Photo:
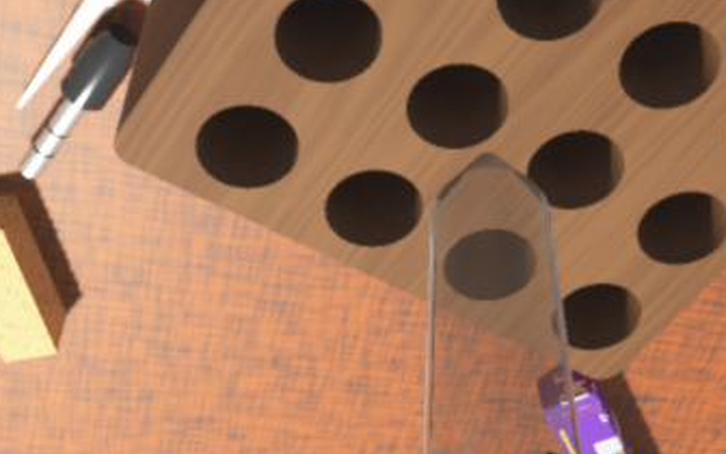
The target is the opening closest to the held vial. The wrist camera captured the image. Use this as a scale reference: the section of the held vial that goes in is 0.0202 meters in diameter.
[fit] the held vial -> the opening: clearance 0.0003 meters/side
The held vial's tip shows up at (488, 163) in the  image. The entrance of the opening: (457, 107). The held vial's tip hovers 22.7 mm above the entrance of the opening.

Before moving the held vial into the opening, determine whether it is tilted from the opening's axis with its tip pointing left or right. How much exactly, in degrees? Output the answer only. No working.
right, 4°
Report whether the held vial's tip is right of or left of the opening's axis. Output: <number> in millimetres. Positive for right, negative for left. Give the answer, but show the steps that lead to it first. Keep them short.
Tip at (488, 163), opening at (457, 107)
Gap along the axis ≈ 22.7 mm
Pushed straight in, it lands at (474, 95)
Its miss has a component of 18.6 px right
Scale that way ≈ 5.0 px/mm
Offset = 18.6 / 5.0 = 3.7 mm
So: 3.7
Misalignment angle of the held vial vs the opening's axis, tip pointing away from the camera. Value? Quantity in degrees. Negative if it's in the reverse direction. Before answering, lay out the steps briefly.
If it were straight, the held vial would be seen about 38° from end-on
It's seen about 31° from end-on
Its back end leans 38 - 31 = 7° towards the camera, so its tip points away from the camera
So: 7
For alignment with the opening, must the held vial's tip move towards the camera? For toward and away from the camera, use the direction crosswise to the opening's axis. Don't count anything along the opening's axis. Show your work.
Tip at (488, 163), opening at (457, 107)
Gap along the axis ≈ 22.7 mm
Pushed straight in, it lands at (474, 95)
Its miss has a component of 8.8 px towards the camera
Scale that way ≈ 4.13 px/mm
Offset = 8.8 / 4.13 = 2.1 mm
So: no
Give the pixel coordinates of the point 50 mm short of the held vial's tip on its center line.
(496, 340)
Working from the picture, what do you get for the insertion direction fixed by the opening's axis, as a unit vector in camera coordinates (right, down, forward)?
[-0.08, -0.52, 0.85]
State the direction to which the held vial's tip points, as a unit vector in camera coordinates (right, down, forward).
[0.01, -0.42, 0.91]
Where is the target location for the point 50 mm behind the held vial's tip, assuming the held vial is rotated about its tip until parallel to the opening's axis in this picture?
(528, 369)
